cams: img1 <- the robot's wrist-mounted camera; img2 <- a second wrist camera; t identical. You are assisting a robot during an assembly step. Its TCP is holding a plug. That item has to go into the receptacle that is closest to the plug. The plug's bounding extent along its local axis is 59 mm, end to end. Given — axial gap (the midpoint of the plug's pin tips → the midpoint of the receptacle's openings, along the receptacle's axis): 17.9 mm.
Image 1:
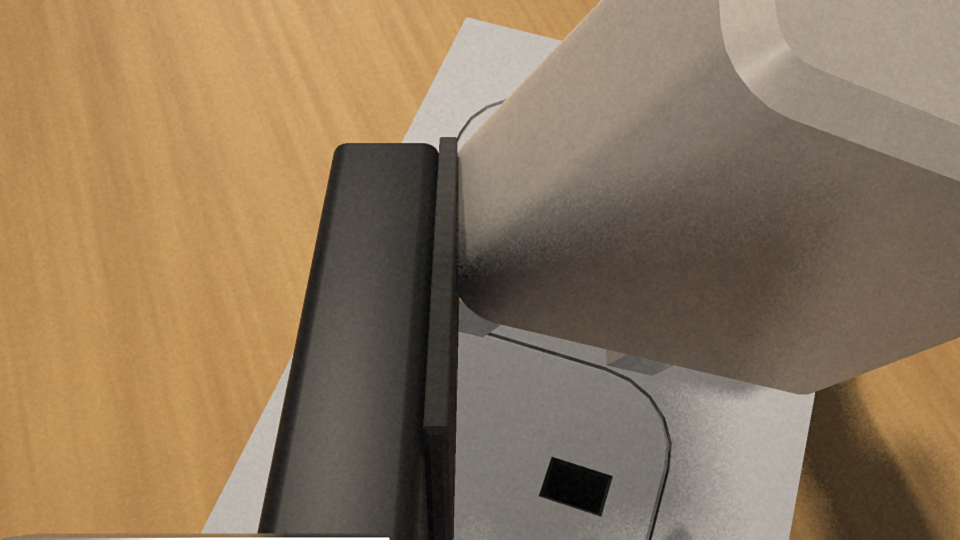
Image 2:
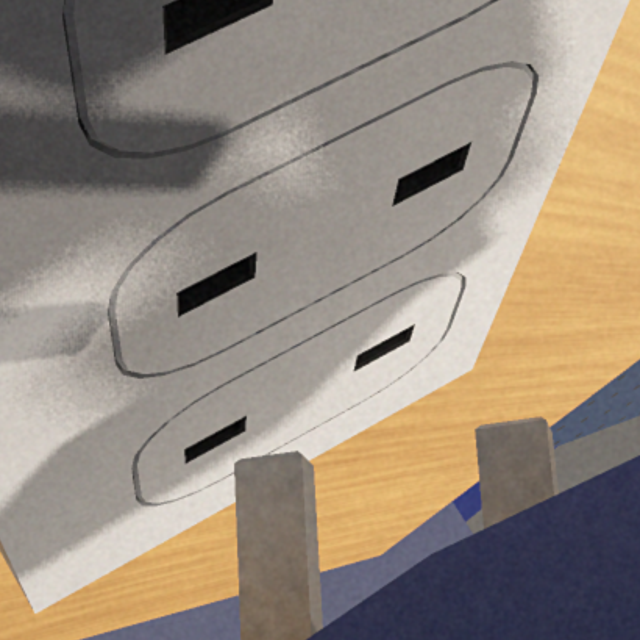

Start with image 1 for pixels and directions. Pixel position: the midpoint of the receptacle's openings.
(489, 458)
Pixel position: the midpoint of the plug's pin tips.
(544, 336)
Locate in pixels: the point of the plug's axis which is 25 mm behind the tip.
(681, 250)
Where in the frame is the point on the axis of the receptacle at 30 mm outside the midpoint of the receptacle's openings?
(496, 329)
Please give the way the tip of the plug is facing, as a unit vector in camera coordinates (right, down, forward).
[-0.46, 0.37, 0.81]
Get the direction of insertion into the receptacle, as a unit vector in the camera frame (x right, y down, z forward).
[-0.02, 0.57, 0.82]
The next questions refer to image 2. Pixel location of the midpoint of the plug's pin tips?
(392, 442)
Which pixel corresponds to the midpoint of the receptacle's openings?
(326, 228)
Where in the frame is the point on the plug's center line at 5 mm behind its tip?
(396, 496)
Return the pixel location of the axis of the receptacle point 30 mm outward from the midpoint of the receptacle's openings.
(512, 514)
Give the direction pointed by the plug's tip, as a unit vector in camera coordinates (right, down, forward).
[-0.08, -0.94, 0.34]
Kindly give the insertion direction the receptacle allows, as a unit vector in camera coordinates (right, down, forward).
[-0.53, -0.82, 0.22]
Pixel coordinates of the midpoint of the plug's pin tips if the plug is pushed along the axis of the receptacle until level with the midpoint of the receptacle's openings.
(289, 282)
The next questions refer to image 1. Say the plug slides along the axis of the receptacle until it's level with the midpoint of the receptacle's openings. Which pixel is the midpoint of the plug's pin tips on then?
(534, 409)
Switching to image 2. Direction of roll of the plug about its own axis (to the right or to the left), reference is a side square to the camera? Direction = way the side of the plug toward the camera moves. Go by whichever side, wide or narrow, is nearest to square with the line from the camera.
Left
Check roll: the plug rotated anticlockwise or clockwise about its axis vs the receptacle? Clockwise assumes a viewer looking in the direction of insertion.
Anticlockwise
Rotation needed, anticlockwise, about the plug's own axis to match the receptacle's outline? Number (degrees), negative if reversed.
-19
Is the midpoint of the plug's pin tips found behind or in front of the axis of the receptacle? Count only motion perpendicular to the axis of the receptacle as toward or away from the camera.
Behind
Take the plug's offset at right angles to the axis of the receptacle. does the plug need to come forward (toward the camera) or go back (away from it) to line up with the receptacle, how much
forward, 6.9 mm
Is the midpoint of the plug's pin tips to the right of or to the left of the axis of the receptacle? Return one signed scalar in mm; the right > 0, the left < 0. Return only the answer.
-5.4
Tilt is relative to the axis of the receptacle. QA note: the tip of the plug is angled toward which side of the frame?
Right
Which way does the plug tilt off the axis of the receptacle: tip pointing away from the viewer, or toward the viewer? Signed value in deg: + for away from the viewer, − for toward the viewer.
+9
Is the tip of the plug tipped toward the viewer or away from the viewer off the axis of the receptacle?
Away
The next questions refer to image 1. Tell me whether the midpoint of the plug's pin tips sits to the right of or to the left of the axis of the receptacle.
Right
